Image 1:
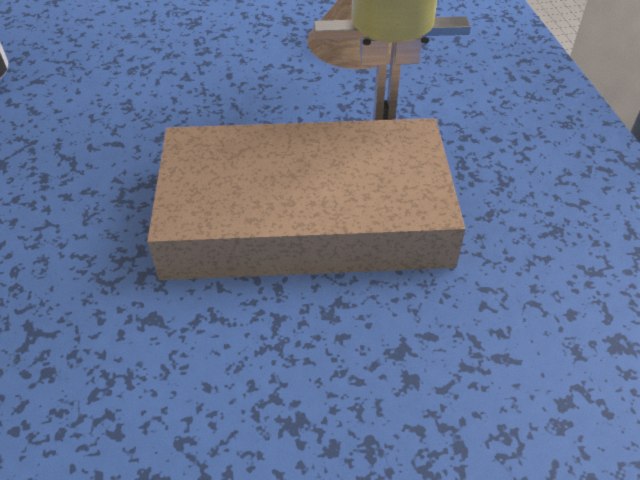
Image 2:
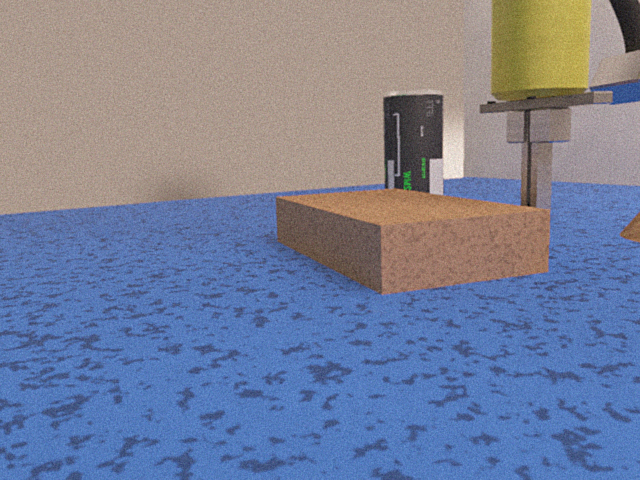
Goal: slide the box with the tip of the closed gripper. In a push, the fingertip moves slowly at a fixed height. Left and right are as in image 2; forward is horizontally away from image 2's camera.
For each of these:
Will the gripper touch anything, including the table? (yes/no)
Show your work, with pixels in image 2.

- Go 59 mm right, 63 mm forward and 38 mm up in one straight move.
Path of the gripper's tip: (534, 246) to (589, 172)
Height above the table: 8 mm to 45 mm
Nothing is in the way.
Answer: no
